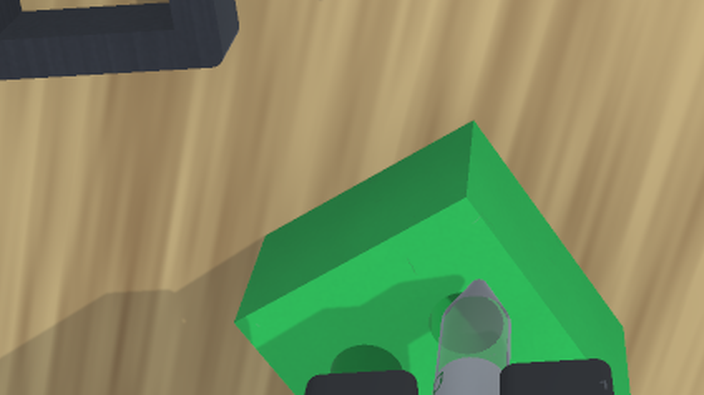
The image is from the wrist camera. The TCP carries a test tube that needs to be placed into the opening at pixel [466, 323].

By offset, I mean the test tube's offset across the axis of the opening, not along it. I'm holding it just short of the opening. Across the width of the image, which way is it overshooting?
To the right.
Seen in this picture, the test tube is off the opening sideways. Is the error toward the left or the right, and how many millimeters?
Toward the right, 1.4 mm
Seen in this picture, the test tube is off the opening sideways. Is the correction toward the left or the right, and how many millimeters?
Toward the left, 1.4 mm
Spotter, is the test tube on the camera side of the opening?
Yes
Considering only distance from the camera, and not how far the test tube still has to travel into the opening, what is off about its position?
It is too close to the camera
